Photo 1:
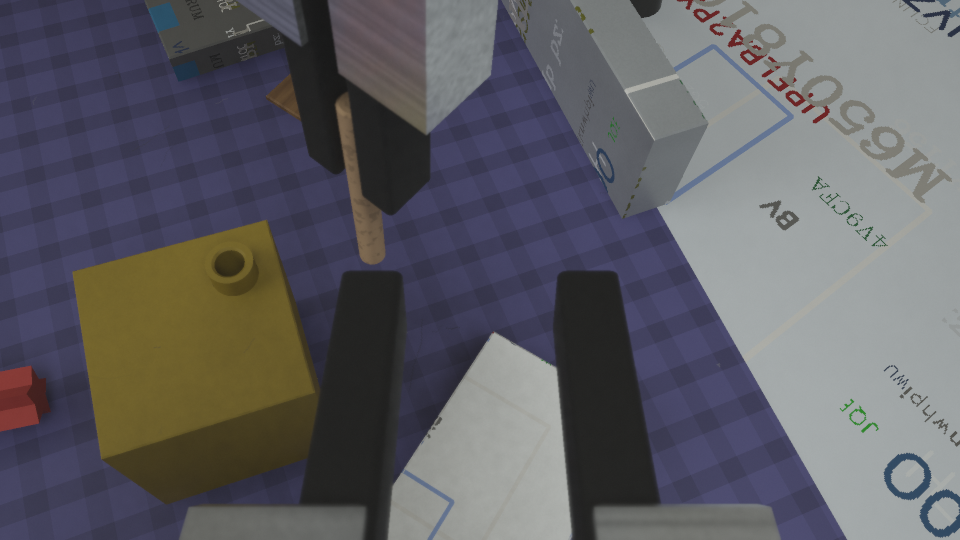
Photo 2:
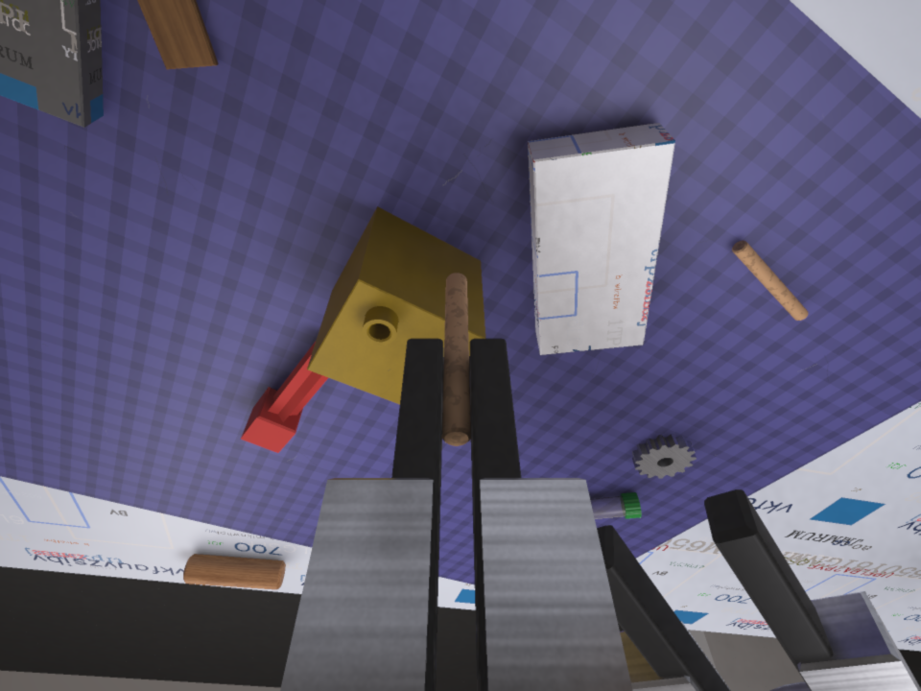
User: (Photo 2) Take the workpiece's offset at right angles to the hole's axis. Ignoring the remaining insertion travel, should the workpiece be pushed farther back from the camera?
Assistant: Yes.
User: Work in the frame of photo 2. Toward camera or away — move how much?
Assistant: 27.3 mm away from the camera.
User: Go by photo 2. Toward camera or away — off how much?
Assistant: 27.3 mm toward the camera.
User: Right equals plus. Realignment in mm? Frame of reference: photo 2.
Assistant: -23.3 mm
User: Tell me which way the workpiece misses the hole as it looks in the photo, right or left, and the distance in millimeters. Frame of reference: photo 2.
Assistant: Right, 23.3 millimeters
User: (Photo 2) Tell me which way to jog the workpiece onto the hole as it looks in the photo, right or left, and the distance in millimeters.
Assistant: Left, 23.3 millimeters
